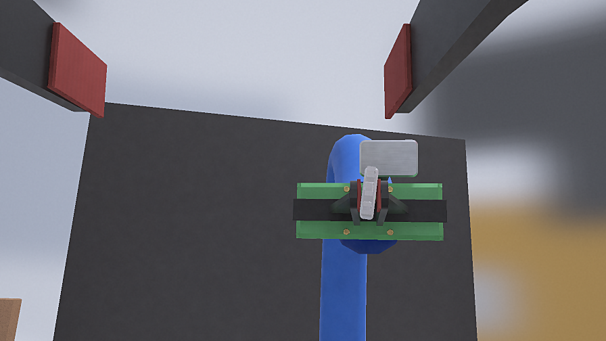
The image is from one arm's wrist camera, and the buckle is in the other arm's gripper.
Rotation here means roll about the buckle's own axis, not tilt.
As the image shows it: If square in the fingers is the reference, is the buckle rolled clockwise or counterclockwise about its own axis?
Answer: Clockwise

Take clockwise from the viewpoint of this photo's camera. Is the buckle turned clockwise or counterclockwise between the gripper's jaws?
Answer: Clockwise
